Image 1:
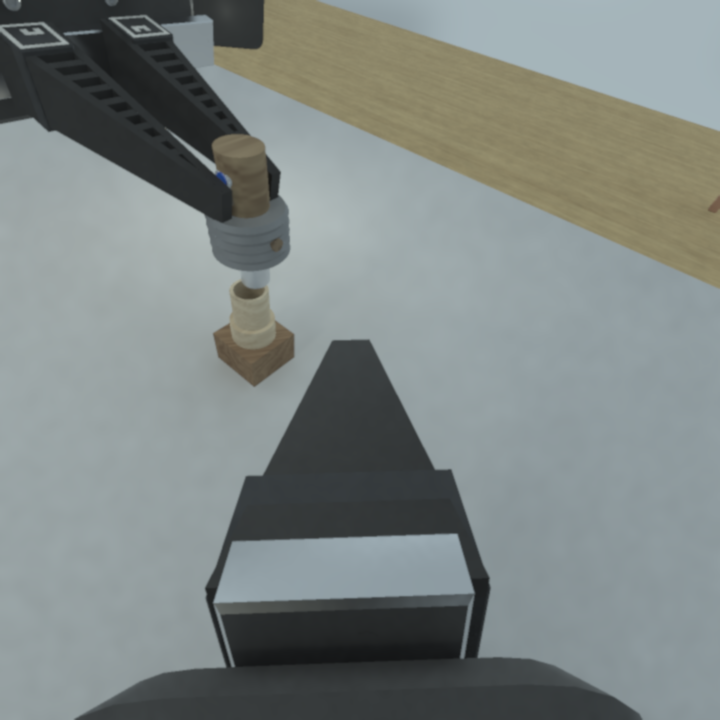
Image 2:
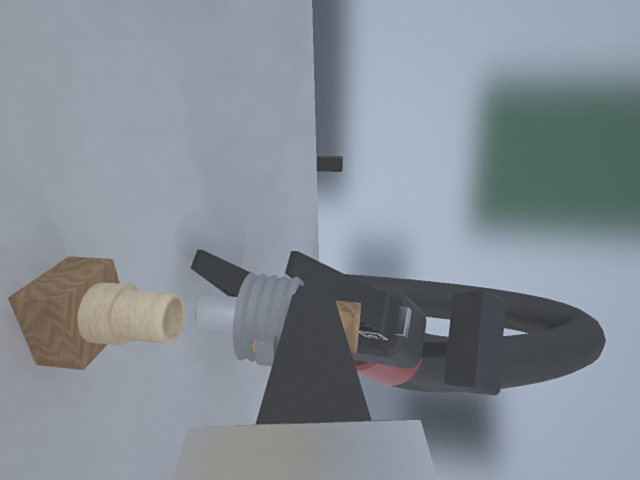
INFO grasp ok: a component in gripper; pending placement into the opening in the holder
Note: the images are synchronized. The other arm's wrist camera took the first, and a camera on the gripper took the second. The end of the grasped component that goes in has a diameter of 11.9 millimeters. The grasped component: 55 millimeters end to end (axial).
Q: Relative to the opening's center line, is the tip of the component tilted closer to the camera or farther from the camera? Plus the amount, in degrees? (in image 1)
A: 1° farther
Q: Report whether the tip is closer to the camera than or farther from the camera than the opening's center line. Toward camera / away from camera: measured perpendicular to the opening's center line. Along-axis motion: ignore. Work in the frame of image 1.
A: Closer
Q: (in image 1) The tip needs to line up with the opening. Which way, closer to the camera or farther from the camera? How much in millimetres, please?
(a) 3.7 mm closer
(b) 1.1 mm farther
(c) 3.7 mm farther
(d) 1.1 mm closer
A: c
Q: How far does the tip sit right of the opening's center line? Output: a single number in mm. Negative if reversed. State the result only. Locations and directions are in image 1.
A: +3.3
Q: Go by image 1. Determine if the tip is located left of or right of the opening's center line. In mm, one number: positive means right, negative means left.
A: +3.3
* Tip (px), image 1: (256, 279)
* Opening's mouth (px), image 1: (249, 289)
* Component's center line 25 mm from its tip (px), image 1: (249, 227)
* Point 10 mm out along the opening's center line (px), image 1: (247, 271)
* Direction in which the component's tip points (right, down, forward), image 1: [-0.10, 0.62, 0.77]
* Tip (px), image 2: (202, 310)
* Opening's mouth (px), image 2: (173, 318)
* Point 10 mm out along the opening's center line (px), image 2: (201, 320)
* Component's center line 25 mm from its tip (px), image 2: (271, 318)
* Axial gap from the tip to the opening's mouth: 8.1 mm
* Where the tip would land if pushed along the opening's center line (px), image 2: (180, 309)
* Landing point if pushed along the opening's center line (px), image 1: (257, 294)
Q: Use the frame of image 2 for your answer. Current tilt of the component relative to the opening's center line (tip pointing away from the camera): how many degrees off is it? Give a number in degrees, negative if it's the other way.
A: -1
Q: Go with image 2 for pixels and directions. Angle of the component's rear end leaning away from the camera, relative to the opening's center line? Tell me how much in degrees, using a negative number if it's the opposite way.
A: +1
